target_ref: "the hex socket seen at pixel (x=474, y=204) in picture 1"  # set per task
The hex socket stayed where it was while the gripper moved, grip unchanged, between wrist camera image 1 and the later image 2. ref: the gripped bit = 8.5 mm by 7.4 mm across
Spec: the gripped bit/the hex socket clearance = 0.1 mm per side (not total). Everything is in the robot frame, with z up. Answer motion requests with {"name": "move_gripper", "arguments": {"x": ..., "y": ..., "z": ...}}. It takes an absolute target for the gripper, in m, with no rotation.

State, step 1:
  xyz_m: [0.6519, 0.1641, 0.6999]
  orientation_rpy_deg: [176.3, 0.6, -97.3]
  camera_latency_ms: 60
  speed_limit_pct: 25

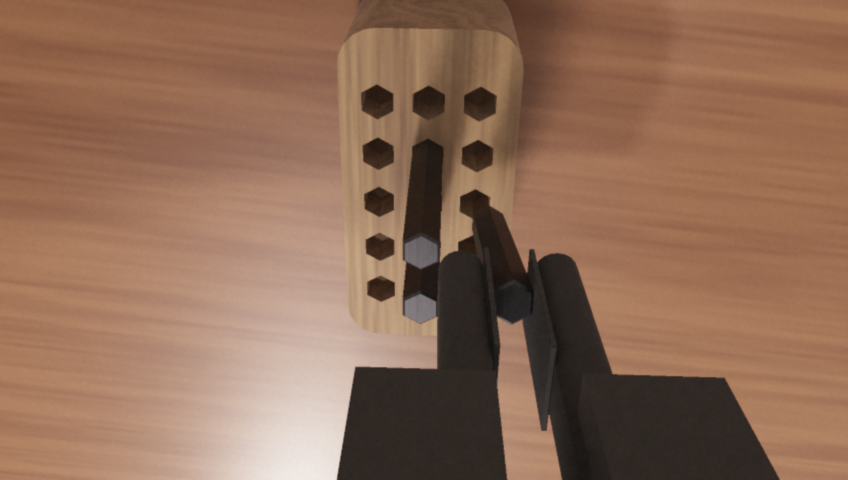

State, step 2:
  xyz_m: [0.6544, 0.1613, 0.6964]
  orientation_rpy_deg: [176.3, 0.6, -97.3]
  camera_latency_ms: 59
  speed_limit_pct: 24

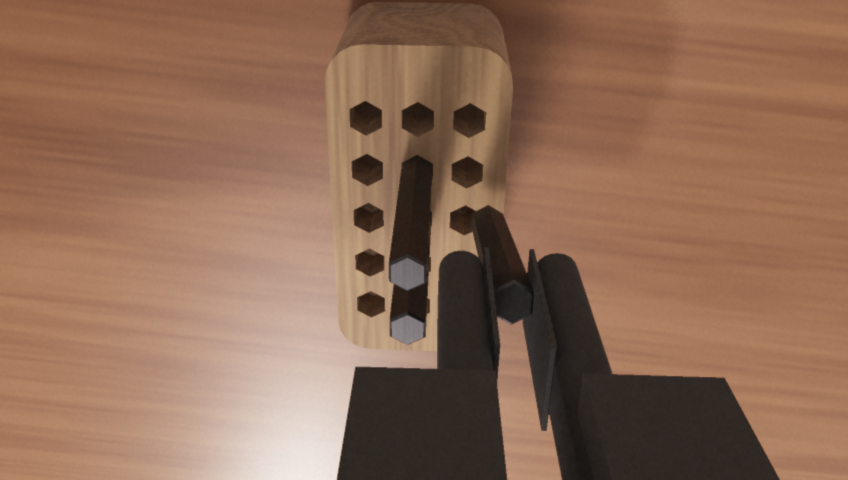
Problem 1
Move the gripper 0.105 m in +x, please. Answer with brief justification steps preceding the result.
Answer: Now at [0.6544, 0.1613, 0.6964]
Move by [0.1050, 0.0000, 0.0000]
x: 0.6544 + 0.1050 = 0.7594
y: 0.1613 + 0.0000 = 0.1613
z: 0.6964 + 0.0000 = 0.6964
Answer: {"name": "move_gripper", "arguments": {"x": 0.7594, "y": 0.1613, "z": 0.6964}}
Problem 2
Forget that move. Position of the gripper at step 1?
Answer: [0.6519, 0.1641, 0.6999]
